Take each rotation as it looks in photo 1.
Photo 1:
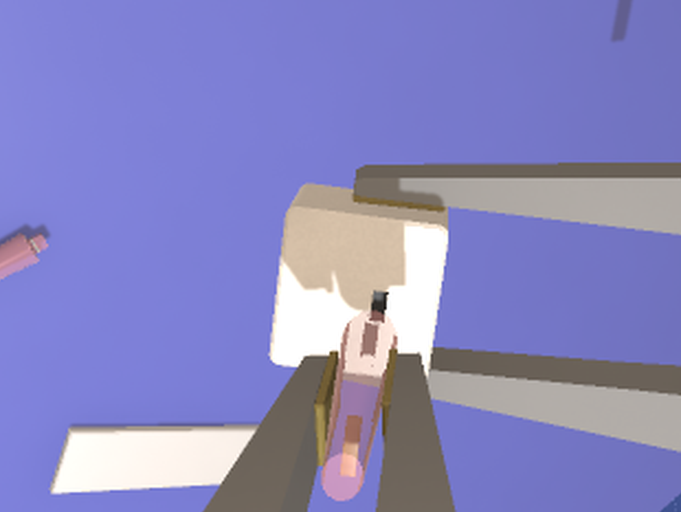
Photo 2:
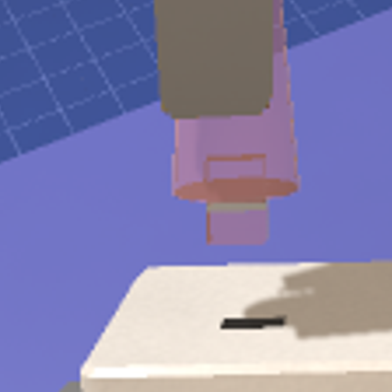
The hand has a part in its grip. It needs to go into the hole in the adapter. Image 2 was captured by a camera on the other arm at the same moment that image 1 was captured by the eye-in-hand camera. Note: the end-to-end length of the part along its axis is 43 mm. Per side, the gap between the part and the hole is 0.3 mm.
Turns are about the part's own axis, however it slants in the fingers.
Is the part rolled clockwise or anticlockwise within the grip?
clockwise

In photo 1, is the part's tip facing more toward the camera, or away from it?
away
